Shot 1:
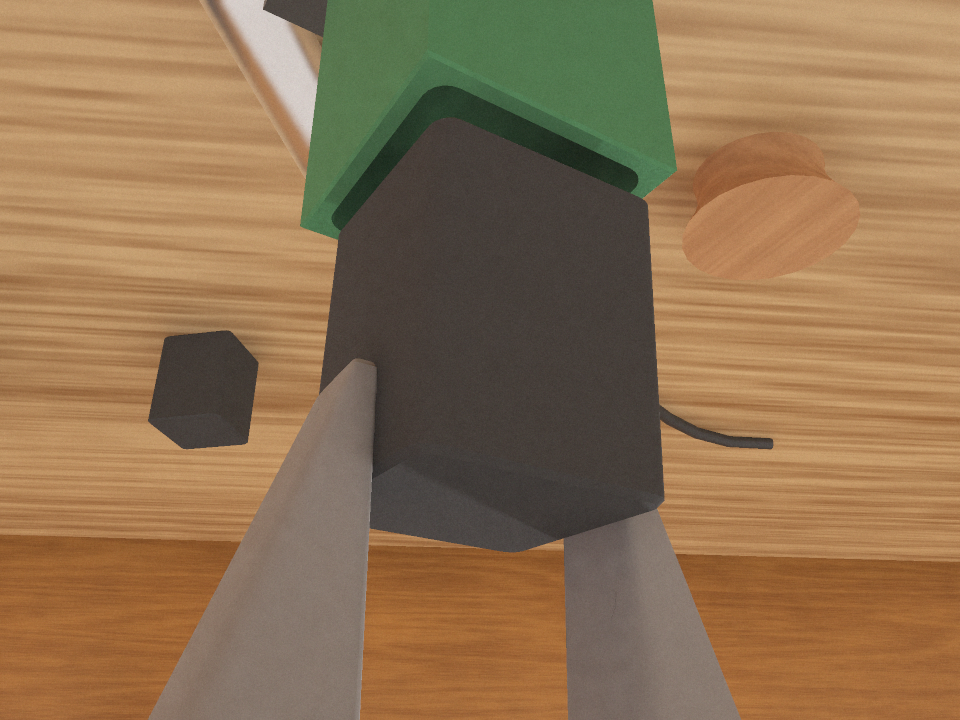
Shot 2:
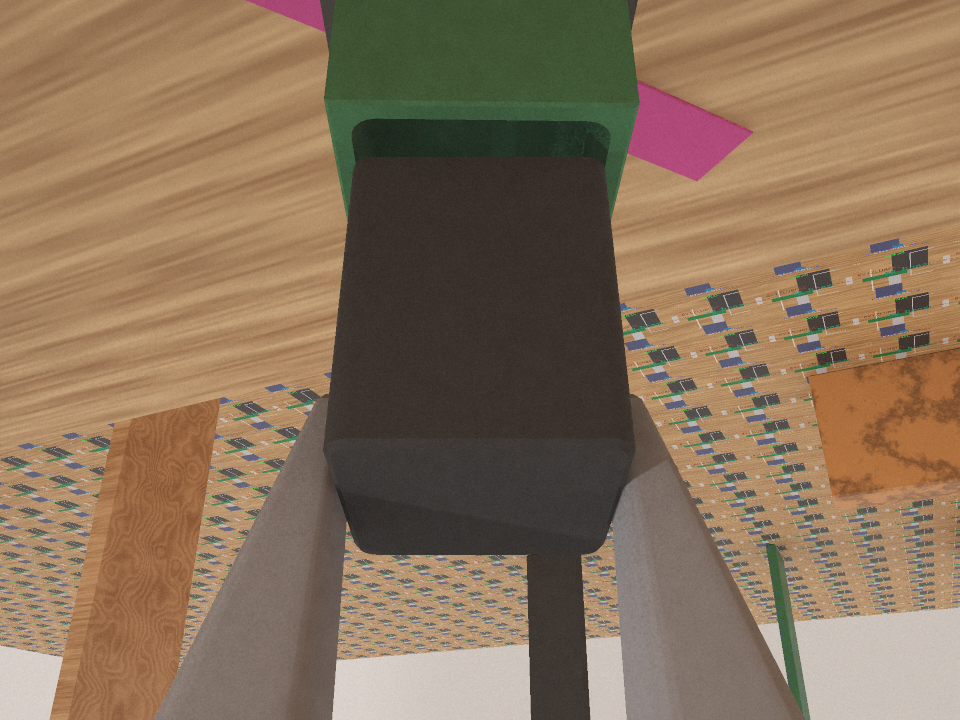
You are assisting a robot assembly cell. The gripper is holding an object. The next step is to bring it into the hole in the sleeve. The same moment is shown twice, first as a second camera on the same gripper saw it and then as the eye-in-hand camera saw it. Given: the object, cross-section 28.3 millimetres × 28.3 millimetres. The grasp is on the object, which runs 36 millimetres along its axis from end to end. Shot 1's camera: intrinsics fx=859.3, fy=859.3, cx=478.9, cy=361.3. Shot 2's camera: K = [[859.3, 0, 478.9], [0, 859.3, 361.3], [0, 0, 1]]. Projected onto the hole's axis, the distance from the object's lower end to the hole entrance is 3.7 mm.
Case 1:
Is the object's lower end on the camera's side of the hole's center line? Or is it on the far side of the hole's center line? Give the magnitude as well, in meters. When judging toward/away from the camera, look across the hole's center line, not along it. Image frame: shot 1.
0.001 m to the camera's side

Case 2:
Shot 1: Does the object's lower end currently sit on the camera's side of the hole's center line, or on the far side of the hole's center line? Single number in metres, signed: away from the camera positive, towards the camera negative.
-0.001

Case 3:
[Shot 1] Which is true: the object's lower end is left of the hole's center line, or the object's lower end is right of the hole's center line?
right

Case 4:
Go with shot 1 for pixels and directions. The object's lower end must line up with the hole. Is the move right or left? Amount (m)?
0.001 m left

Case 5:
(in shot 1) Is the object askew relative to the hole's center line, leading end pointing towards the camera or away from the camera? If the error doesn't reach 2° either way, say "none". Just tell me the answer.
towards

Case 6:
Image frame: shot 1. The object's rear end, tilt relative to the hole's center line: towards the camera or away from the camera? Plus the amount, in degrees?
3° away

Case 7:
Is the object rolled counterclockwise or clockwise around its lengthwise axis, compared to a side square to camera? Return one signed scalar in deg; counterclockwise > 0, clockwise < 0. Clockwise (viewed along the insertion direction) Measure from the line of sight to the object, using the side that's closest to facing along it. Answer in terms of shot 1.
-30

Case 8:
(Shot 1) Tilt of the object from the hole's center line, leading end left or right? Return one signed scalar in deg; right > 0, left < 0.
2

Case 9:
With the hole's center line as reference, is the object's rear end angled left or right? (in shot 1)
left

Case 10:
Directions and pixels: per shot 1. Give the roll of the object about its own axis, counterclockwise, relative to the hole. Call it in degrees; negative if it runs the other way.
1

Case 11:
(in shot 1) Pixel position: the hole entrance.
(480, 202)

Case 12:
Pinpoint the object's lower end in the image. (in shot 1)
(487, 218)

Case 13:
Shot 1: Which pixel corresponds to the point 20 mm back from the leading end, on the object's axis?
(482, 369)

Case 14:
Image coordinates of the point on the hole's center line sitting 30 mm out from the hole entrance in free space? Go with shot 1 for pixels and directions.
(481, 422)

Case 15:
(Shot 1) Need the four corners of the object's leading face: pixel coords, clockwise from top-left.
(444, 112), (648, 201), (519, 295), (340, 235)

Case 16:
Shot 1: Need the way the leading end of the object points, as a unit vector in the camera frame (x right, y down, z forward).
[0.04, -0.90, 0.42]

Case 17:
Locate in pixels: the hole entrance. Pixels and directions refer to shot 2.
(479, 204)

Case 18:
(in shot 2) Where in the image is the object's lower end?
(479, 236)

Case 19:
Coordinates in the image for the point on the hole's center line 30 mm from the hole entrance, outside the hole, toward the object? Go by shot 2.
(479, 425)

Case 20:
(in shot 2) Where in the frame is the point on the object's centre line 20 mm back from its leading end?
(479, 374)

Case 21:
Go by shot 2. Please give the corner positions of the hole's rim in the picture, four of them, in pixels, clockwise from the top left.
(348, 118), (614, 121), (582, 271), (372, 269)

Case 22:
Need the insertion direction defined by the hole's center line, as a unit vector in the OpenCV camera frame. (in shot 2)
[0.00, -0.88, 0.47]

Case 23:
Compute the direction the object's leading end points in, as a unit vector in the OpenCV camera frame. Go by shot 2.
[0.00, -0.84, 0.54]

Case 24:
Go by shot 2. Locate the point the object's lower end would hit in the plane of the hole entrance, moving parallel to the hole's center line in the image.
(479, 212)

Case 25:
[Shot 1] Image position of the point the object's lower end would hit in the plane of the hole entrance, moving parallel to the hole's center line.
(487, 194)

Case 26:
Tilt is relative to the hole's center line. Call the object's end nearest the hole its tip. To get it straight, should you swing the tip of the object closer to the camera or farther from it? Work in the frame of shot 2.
closer

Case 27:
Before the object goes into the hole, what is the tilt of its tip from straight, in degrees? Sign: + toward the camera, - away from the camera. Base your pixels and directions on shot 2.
-4°
